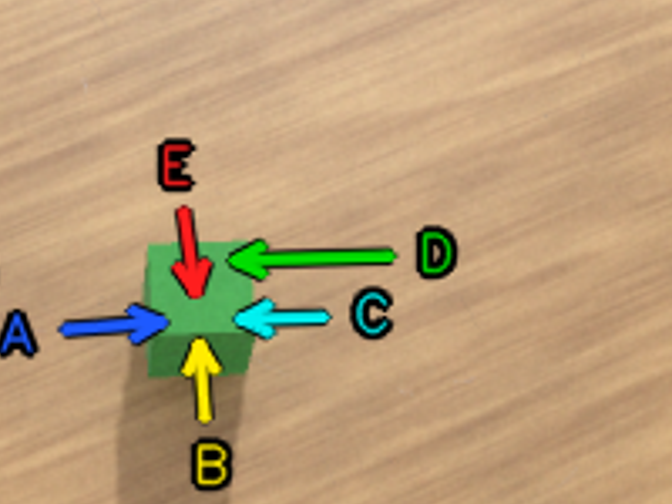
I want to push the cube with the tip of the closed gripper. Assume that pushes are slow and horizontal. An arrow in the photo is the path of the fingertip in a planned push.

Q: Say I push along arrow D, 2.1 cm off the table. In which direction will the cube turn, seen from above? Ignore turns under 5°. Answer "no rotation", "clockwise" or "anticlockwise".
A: anticlockwise

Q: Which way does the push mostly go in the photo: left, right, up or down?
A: left

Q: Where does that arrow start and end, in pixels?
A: From (389, 256) to (234, 260)
